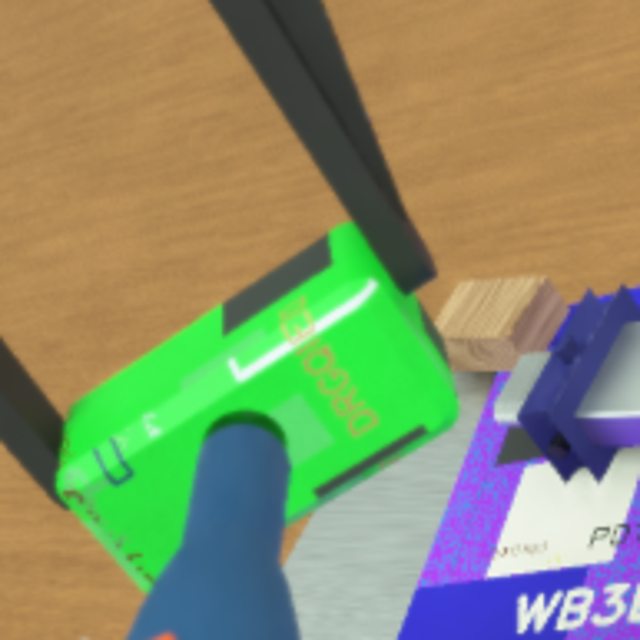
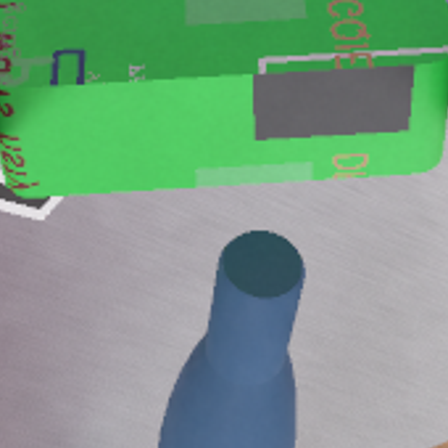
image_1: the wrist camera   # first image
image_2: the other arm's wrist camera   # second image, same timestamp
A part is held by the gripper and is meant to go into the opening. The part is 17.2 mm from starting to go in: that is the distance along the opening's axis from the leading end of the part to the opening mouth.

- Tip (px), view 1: [244, 461]
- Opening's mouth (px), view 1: [244, 449]
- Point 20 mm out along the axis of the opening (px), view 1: [247, 534]
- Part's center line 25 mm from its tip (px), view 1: [223, 598]
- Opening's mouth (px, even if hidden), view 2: [219, 130]
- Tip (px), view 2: [262, 263]
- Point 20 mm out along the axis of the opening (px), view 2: [225, 233]
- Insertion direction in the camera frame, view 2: [-0.02, -0.73, -0.68]
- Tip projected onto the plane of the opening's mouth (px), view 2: [260, 173]
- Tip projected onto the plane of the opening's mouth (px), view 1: [242, 390]
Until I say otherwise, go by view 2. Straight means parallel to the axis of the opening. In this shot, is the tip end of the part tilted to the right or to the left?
It's tilted to the right.
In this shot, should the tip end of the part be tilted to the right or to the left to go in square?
It should be tilted to the left.
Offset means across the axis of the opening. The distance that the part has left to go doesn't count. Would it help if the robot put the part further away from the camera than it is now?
Yes
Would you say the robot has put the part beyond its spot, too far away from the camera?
No
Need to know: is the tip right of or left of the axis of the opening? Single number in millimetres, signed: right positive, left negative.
4
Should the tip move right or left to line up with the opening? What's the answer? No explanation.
Left
